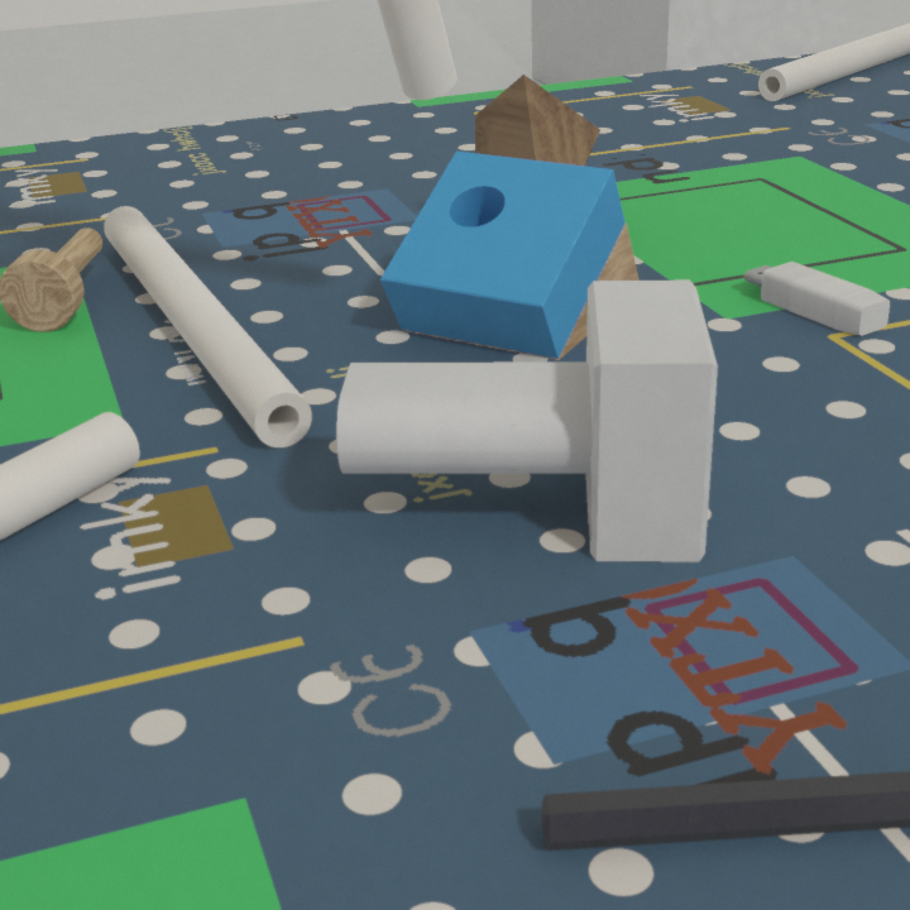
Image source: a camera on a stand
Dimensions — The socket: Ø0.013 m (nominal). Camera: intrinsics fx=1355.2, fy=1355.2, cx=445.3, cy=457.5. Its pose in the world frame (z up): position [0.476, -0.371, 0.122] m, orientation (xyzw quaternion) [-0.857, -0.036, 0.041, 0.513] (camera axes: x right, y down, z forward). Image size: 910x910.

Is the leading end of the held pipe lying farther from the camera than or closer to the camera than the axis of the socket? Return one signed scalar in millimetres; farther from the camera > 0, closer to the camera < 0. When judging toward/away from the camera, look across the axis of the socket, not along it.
0.5
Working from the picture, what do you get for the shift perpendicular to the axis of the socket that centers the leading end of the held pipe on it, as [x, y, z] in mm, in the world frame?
[1.4, -0.3, 0.2]
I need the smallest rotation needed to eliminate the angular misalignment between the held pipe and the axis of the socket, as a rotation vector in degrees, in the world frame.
[4, -2, 0]
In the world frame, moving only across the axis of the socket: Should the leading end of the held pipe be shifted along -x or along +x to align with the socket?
+x
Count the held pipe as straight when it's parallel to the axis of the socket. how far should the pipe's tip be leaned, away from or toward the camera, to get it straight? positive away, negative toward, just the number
+4°
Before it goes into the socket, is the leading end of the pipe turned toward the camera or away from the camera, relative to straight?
toward
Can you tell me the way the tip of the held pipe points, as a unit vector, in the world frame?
[0.15, 0.37, -0.92]
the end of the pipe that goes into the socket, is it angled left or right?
left
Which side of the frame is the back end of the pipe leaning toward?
Right
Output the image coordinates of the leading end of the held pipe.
(429, 82)
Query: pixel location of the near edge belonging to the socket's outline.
(483, 224)
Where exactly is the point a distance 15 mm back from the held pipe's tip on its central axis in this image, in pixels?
(412, 19)
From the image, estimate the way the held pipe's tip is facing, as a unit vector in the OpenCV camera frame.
[0.22, 0.64, 0.74]
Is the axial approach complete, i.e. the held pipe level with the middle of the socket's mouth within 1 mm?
No
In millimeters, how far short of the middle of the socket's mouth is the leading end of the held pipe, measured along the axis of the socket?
35.6 mm
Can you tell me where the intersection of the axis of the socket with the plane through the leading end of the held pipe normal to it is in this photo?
(435, 82)
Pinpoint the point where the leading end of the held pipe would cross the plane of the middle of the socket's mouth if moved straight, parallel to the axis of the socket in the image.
(471, 206)
